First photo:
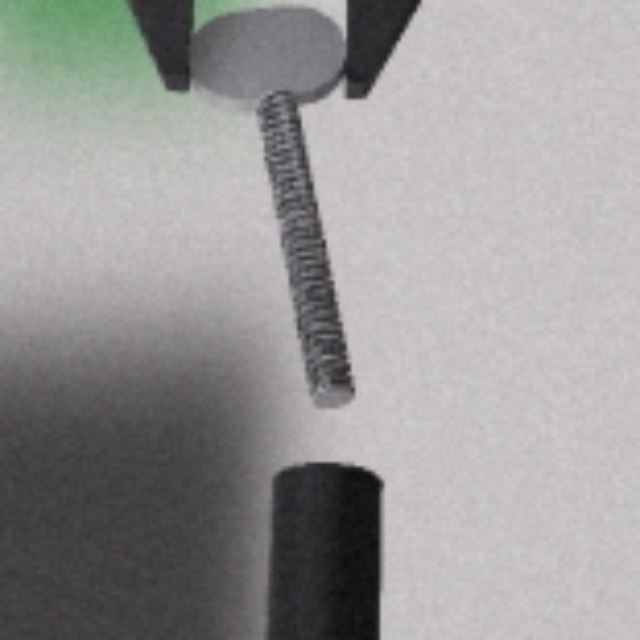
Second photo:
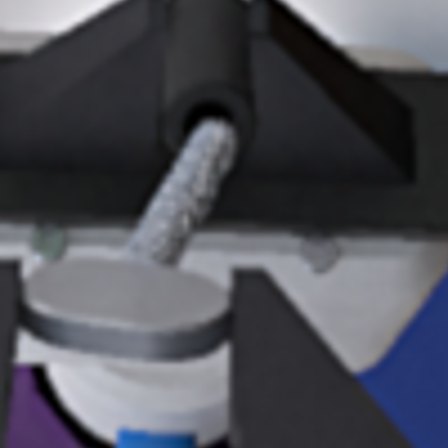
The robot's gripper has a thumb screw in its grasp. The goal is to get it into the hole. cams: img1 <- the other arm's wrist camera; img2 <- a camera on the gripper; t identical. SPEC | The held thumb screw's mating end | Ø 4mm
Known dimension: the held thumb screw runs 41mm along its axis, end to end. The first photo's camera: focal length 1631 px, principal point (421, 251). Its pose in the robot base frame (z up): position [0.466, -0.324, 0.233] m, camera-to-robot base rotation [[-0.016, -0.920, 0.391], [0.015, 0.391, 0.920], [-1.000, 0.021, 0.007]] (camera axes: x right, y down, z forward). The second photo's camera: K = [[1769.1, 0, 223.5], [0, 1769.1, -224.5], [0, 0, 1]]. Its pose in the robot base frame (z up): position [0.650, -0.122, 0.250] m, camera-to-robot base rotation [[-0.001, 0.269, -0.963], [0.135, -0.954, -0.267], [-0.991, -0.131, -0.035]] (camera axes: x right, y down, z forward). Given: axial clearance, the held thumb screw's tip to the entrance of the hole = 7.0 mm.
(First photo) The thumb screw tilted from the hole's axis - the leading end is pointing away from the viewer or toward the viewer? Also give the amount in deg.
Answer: toward, 8 degrees
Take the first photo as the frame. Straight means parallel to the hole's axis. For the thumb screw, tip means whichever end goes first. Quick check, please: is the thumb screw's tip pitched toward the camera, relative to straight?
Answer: Yes
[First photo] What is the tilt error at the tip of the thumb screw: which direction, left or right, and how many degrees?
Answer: Right, 12°
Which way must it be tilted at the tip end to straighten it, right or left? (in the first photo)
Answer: left
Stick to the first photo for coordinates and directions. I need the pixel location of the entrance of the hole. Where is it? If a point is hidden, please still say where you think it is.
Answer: (328, 476)
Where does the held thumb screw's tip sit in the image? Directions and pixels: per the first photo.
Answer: (333, 399)
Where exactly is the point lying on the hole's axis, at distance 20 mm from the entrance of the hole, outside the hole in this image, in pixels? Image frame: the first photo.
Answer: (335, 246)
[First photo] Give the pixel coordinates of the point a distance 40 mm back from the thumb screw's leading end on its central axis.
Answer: (260, 25)
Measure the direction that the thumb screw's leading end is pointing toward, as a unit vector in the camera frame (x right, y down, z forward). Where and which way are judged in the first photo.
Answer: [0.20, 0.84, -0.50]
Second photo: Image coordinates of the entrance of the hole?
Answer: (209, 124)
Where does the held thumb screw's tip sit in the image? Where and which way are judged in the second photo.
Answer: (215, 142)
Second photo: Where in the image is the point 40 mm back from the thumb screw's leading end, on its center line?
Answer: (111, 332)
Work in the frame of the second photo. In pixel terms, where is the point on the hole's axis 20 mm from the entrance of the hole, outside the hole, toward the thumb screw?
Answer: (214, 236)
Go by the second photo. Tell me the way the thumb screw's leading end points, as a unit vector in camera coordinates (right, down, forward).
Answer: [0.17, -0.11, 0.98]
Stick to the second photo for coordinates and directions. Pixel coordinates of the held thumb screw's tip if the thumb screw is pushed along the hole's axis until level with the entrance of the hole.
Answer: (213, 106)
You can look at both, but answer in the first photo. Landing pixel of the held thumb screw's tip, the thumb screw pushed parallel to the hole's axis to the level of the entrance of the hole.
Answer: (331, 482)
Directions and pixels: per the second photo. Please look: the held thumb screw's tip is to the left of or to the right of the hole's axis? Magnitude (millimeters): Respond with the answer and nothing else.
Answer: right, 0.4 mm
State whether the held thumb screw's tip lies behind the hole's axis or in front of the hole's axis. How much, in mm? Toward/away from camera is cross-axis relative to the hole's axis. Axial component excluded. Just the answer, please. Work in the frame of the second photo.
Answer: in front, 1.8 mm
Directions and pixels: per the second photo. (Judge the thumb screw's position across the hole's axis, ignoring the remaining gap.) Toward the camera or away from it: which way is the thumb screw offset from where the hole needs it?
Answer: Toward
